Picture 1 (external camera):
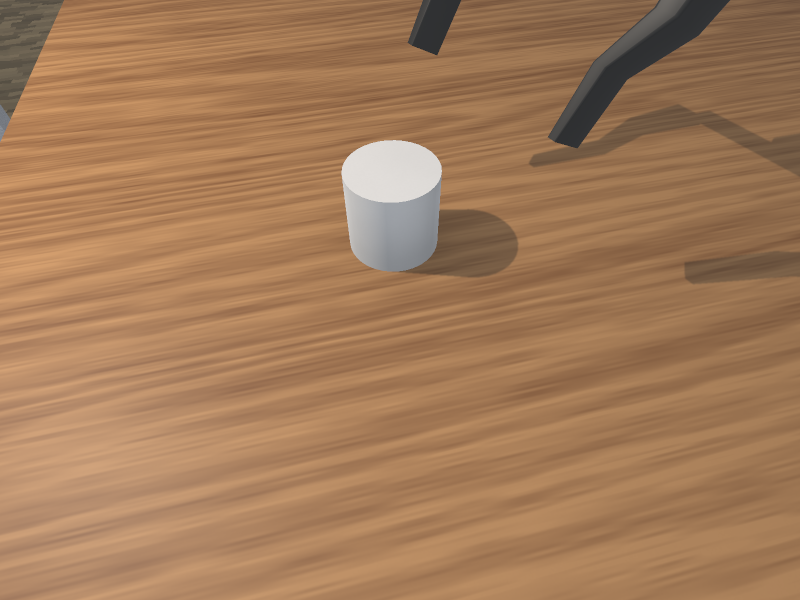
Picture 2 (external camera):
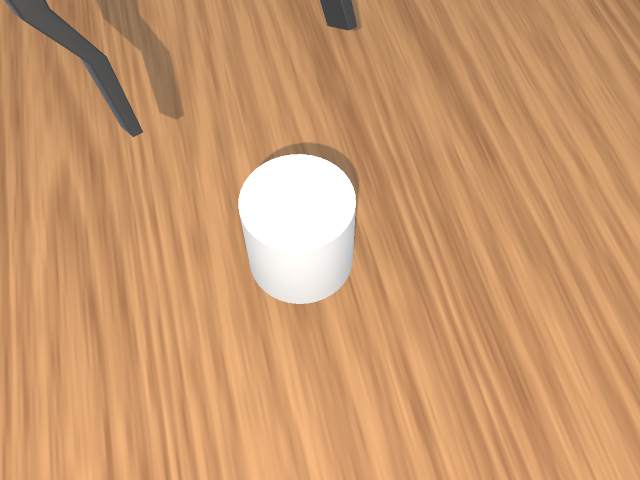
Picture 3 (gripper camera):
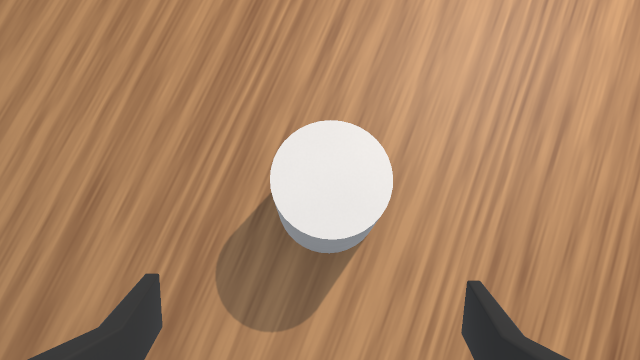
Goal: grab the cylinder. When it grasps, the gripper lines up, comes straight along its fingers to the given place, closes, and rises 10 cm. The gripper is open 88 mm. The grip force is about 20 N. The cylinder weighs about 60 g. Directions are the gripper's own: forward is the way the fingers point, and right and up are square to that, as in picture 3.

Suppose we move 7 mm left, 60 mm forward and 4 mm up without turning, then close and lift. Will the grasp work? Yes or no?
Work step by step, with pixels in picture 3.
Open fingertips: (187, 216) and (407, 221)
Their height above the table: 19 mm
Way in: clear.
The fingers overlap it by 27 mm from their tips.
Width at the pads: 42 mm
Once gripped, the pads press on it about 15° from head-on.
Weight: about 60 g
Center of mass: (329, 191)
The pads can hold that.
Answer: Yes

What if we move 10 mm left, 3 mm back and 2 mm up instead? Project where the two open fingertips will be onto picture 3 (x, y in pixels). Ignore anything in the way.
(120, 301) and (431, 308)

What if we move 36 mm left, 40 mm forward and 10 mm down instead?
(96, 271) and (333, 276)

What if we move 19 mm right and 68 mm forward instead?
(254, 221) and (464, 226)

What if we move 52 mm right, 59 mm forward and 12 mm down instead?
(332, 258) and (547, 263)
